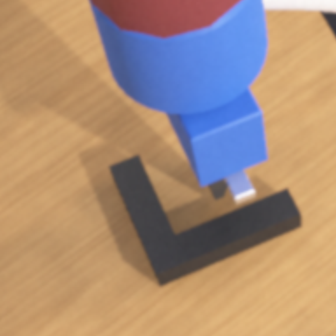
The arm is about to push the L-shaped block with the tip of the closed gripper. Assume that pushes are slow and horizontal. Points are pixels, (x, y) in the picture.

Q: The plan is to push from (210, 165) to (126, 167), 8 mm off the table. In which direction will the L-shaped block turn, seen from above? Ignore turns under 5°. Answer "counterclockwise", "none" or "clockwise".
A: counterclockwise

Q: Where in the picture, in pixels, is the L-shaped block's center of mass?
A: (191, 224)
